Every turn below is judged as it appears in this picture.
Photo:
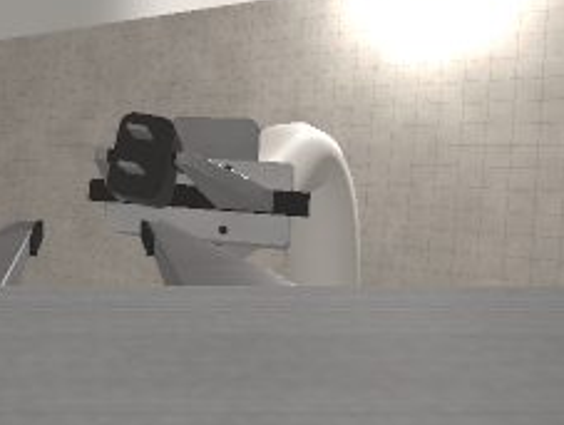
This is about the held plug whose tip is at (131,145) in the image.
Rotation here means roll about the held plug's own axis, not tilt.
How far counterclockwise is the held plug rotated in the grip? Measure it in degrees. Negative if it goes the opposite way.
-7.2
